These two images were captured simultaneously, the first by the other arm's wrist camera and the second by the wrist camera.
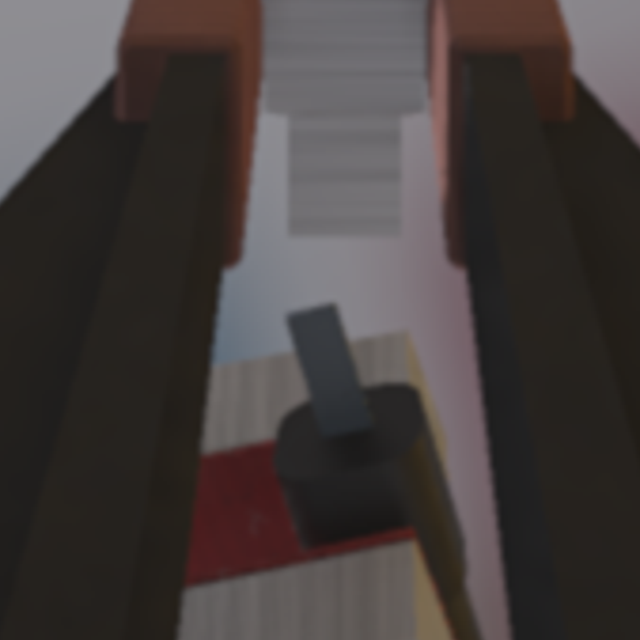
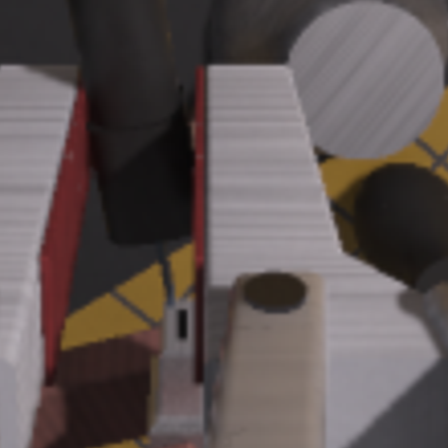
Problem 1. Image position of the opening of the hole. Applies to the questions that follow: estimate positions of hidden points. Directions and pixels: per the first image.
(344, 219)
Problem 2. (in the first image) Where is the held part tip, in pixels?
(310, 310)
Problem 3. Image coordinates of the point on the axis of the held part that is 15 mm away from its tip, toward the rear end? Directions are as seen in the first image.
(365, 485)
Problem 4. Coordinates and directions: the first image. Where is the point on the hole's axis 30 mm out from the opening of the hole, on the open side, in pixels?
(344, 536)
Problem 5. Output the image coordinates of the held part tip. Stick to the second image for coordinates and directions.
(171, 297)
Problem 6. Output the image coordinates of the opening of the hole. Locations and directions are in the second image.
(182, 324)
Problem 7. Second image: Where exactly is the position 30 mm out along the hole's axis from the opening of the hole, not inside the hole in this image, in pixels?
(181, 122)
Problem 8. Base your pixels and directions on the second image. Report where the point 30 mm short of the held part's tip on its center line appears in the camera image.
(123, 42)
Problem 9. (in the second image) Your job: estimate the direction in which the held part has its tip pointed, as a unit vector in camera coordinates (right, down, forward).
[0.14, 0.94, 0.30]
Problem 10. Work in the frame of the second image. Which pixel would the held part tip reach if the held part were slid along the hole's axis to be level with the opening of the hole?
(171, 342)
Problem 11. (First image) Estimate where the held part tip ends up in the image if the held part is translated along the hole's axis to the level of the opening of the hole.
(309, 229)
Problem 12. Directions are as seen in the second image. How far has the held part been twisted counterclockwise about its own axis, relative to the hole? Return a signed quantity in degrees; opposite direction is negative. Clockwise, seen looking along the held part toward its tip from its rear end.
1
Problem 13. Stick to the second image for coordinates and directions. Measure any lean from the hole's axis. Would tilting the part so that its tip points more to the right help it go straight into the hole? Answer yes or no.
no
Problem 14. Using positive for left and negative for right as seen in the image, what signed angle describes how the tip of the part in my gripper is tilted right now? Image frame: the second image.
-9°
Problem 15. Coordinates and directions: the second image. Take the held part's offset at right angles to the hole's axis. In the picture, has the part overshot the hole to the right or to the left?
It has overshot to the left.
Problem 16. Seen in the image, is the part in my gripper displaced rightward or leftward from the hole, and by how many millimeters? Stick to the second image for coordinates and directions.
Leftward, 1 mm
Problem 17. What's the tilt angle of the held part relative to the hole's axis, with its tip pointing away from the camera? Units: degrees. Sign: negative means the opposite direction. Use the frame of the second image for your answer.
-16
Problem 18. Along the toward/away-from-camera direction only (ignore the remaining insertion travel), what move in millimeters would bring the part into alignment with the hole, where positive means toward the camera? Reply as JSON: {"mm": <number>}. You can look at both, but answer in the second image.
{"mm": -2}
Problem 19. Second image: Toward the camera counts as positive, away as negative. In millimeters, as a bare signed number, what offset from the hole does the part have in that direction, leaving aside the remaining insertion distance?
2
